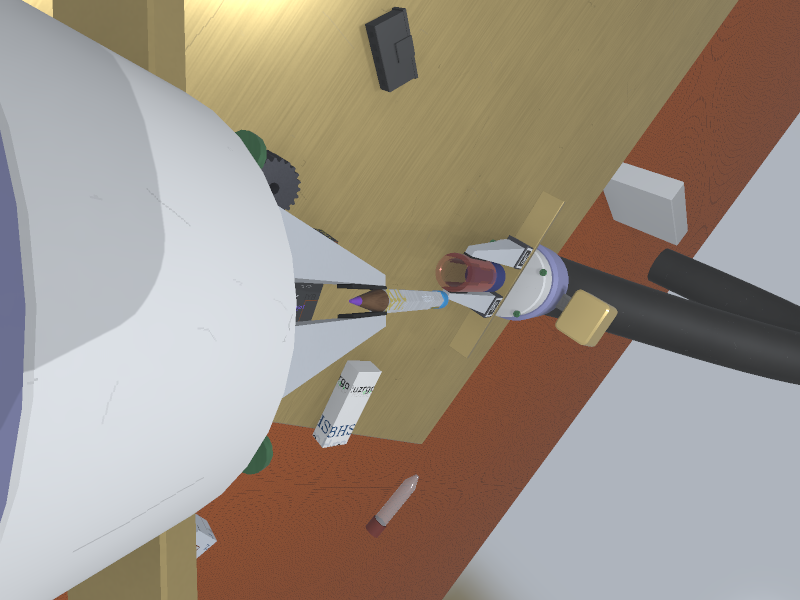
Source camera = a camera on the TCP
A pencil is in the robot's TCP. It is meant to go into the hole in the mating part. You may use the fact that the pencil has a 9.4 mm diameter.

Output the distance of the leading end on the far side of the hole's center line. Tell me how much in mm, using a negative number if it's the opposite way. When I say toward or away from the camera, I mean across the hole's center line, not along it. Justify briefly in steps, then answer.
Leading end at (440, 299), hole at (453, 272)
Gap along the axis ≈ 0.7 mm
Pushed straight in, it lands at (440, 299)
Its miss has a component of 11.8 px to the far side
Scale that way ≈ 1.81 px/mm
Offset = 11.8 / 1.81 = 6.5 mm
Answer: 6.5
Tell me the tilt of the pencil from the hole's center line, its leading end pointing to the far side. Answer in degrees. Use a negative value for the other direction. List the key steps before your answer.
If it were straight, the pencil would be seen about 22° from end-on
It's seen about 13° from end-on
Its rear end leans 22 - 13 = 9° to the near side, so its leading end points to the far side
Answer: 9
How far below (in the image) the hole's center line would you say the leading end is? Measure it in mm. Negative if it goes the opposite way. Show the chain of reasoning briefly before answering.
Leading end at (440, 299), hole at (453, 272)
Gap along the axis ≈ 0.7 mm
Pushed straight in, it lands at (440, 299)
Its miss has a component of 27.7 px toward the bottom of the picture
Scale that way ≈ 1.93 px/mm
Offset = 27.7 / 1.93 = 14.4 mm
Answer: 14.4
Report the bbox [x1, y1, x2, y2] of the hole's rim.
[440, 258, 467, 286]
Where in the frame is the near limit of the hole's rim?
(467, 272)
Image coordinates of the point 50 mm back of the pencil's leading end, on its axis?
(413, 300)
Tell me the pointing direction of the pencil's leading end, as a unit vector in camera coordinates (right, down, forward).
[0.30, -0.02, 0.95]
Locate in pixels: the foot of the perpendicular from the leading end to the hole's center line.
(453, 272)
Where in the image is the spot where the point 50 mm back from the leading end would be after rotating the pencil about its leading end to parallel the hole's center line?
(395, 301)
